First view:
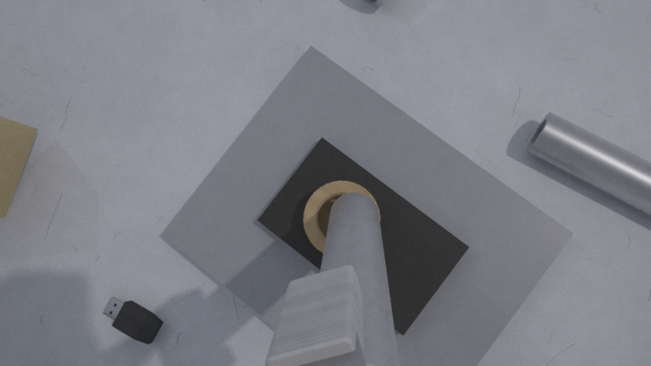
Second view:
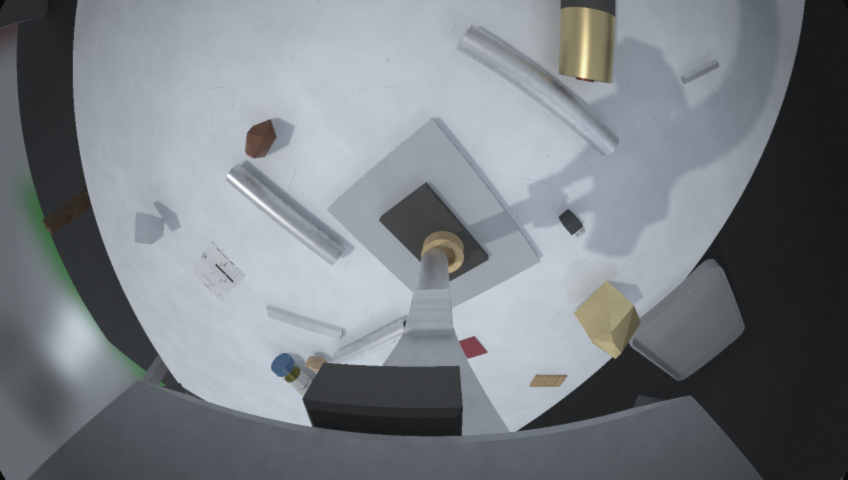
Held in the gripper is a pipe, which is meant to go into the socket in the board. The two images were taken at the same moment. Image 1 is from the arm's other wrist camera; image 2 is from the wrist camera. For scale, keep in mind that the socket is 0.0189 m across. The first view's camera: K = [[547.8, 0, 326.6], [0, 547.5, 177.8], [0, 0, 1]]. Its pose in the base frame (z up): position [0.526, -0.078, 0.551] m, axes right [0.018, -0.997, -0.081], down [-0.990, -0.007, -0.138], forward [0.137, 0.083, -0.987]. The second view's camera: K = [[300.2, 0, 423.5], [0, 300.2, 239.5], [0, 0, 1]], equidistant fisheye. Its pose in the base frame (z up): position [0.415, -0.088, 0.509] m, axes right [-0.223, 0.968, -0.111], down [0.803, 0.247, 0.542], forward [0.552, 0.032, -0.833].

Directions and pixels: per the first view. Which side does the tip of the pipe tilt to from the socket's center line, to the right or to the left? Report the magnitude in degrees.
Left, 1°
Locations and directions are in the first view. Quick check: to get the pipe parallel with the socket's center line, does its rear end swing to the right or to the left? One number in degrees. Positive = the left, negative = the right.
1
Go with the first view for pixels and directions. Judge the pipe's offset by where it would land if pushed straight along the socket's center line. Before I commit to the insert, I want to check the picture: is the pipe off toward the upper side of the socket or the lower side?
It's off toward the upper side in the picture.
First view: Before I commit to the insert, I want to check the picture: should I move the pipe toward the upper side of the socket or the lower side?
Move it toward the lower side in the picture.
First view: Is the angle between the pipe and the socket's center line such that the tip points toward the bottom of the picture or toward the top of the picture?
Up
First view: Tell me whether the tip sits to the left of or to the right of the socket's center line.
Right
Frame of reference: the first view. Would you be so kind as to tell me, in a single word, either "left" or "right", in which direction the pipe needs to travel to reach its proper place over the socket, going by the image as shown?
left
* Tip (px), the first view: [354, 215]
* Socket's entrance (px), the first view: [341, 218]
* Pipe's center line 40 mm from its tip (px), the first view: [353, 252]
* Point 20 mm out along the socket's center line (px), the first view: [338, 215]
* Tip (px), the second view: [434, 261]
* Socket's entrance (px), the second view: [442, 257]
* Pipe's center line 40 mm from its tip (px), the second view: [432, 281]
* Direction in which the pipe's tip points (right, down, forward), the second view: [0.05, -0.22, 0.97]
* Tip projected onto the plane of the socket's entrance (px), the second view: [435, 256]
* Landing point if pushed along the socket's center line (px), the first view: [354, 216]
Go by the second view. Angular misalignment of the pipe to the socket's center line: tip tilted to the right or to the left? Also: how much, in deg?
Left, 2°
